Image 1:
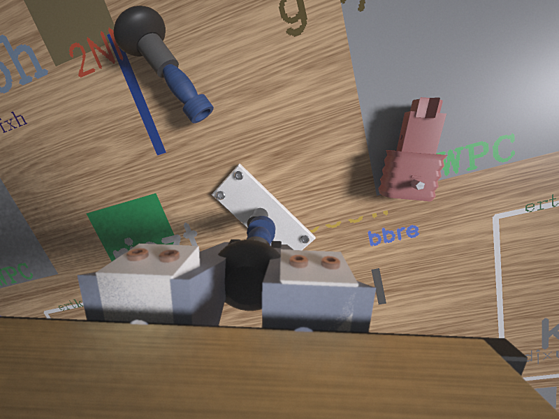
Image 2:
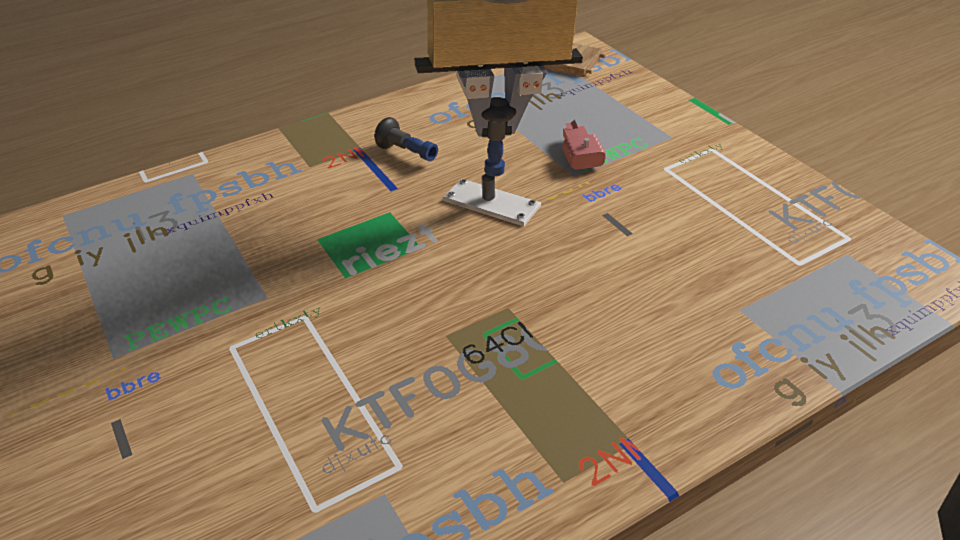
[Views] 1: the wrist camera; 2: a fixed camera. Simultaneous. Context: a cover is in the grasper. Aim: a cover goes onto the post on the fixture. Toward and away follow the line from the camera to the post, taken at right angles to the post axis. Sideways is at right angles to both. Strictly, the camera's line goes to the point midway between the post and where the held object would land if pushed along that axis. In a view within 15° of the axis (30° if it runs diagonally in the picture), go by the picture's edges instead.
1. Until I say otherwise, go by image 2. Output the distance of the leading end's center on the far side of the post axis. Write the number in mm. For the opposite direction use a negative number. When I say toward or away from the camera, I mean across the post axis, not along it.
0.9
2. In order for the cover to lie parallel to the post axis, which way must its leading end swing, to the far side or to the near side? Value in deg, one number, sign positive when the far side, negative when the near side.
3.0
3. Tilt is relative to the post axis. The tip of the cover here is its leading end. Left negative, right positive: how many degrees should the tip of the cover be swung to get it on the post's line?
3.9°
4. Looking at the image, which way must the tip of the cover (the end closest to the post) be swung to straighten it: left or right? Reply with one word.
right
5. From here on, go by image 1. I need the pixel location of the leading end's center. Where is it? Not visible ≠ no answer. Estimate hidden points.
[262, 228]
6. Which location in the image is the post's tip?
[254, 225]
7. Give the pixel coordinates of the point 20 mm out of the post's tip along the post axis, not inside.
[247, 238]
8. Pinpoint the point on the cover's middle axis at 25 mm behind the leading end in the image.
[257, 244]
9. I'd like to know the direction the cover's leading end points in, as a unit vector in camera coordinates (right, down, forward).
[0.02, -0.26, 0.97]
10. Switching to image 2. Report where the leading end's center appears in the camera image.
[494, 171]
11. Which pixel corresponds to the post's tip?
[488, 175]
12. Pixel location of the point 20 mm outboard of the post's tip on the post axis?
[487, 154]
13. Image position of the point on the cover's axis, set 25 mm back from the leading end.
[495, 144]
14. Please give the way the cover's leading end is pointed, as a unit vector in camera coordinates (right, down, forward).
[-0.04, 0.78, 0.63]
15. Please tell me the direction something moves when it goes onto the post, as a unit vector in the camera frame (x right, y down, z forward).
[0.03, 0.74, 0.67]
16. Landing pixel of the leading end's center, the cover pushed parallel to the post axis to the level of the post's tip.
[494, 174]
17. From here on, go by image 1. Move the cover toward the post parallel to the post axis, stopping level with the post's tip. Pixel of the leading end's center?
[263, 226]
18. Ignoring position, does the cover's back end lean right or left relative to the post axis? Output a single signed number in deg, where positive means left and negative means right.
-3.2
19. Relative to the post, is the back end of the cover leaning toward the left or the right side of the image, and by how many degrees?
Toward the right side, 3.2 degrees
